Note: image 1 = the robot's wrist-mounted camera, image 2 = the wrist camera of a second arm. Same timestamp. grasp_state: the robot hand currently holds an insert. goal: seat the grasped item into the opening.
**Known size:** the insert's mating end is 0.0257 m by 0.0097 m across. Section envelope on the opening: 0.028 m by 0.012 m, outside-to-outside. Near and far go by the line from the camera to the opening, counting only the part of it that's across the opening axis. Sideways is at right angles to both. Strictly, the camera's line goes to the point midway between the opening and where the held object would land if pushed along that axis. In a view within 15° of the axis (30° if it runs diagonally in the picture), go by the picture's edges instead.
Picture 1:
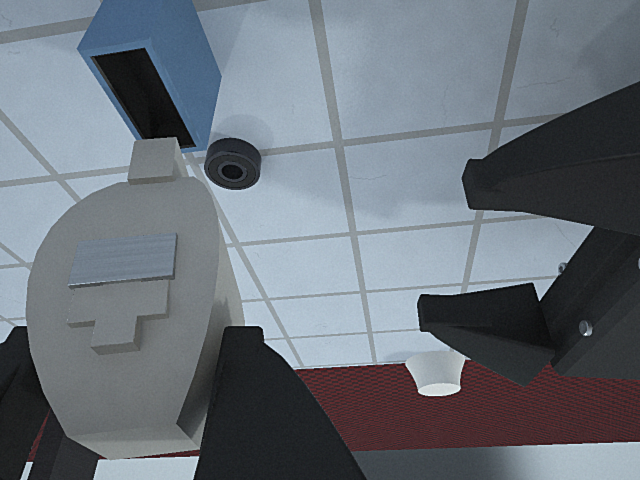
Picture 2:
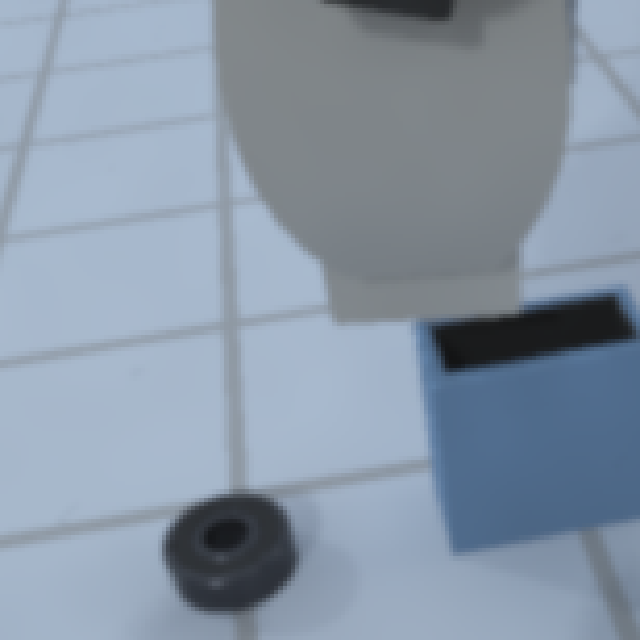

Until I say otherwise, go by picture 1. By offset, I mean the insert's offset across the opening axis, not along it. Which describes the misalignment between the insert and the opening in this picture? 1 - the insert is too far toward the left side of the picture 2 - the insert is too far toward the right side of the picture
2
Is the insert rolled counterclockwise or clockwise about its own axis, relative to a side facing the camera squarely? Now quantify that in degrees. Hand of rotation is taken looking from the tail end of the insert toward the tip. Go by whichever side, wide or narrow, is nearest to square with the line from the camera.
Counterclockwise, 19°
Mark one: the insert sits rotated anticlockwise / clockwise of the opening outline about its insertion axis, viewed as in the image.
clockwise
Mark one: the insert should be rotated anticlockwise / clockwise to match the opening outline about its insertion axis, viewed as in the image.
anticlockwise
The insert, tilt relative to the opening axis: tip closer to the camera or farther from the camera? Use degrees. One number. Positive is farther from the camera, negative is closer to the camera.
4
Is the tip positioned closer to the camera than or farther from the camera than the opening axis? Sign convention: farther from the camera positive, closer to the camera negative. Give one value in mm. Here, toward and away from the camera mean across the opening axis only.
11.5
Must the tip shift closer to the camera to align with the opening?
Yes
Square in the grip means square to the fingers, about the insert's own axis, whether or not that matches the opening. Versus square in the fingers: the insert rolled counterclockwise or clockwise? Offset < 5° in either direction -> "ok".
ok
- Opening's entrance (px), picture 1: (148, 106)
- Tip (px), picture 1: (170, 175)
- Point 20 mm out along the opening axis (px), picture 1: (128, 164)
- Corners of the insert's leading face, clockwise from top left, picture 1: (136, 140), (176, 137), (198, 204), (165, 207)
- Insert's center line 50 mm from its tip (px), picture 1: (149, 359)
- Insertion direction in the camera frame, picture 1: [0.00, -0.81, 0.58]
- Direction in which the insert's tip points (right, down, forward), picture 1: [-0.12, -0.80, 0.59]
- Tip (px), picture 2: (427, 298)
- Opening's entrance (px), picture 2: (533, 332)
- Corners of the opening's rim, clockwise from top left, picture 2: (432, 326), (613, 294), (638, 337), (446, 372)
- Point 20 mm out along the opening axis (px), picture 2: (528, 204)
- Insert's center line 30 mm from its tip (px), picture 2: (405, 92)
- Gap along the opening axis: 9.1 mm
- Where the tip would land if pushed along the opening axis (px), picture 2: (433, 352)
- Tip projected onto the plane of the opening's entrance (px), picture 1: (176, 150)
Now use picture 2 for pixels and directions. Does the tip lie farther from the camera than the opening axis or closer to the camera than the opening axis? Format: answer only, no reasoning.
Closer
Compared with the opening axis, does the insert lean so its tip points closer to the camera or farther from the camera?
Farther
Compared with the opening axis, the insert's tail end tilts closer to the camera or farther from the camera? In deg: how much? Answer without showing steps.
Closer, 7°
